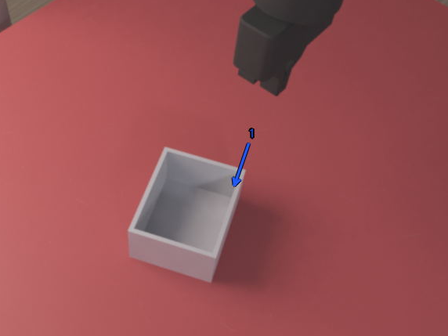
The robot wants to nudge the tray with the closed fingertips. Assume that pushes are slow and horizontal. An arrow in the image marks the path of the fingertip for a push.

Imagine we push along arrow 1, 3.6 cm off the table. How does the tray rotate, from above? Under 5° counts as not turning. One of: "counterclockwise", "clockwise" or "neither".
clockwise
